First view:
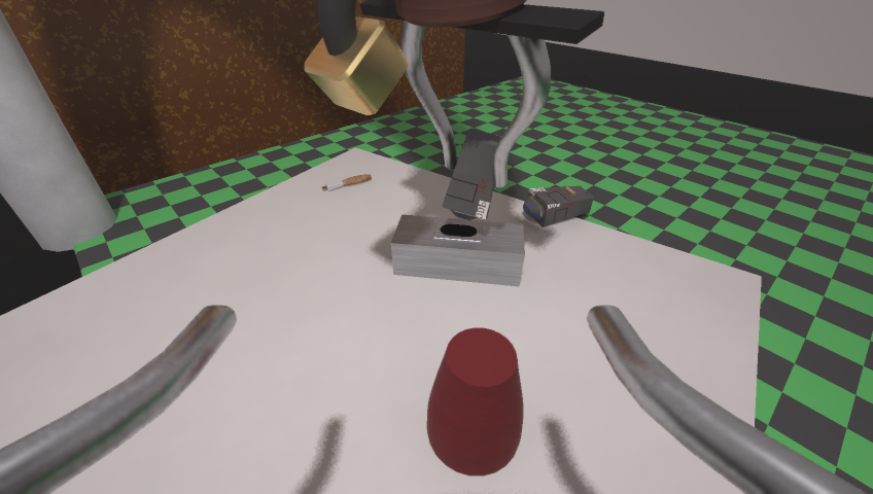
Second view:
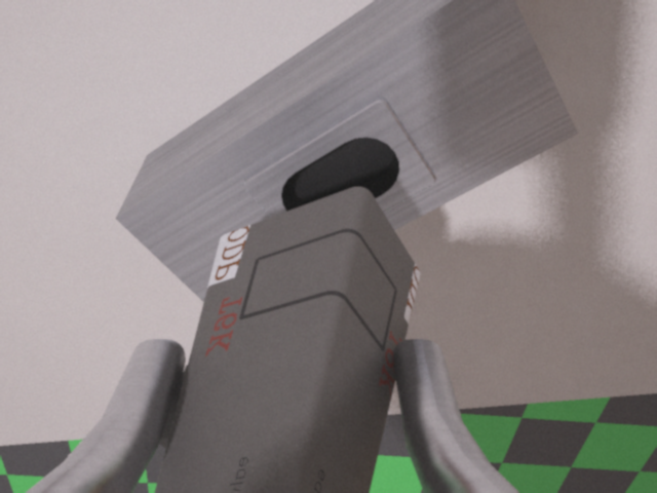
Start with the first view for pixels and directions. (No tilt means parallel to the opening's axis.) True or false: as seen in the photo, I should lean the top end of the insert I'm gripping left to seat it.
True
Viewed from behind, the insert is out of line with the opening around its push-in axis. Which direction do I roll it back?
Counterclockwise
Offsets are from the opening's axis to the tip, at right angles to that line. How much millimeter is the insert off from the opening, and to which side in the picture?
3.3 mm to the right
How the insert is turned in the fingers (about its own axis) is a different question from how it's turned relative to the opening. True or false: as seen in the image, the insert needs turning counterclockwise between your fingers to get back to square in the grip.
False
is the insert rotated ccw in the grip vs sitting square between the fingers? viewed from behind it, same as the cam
yes
